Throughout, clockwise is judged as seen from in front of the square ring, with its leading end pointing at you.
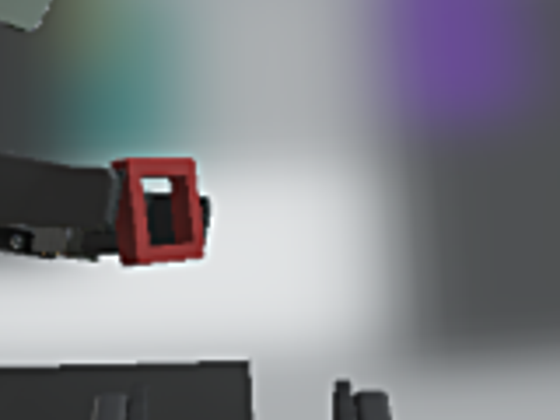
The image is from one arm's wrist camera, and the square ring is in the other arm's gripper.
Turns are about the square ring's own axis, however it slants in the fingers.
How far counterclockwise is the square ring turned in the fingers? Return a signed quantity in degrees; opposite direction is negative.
12
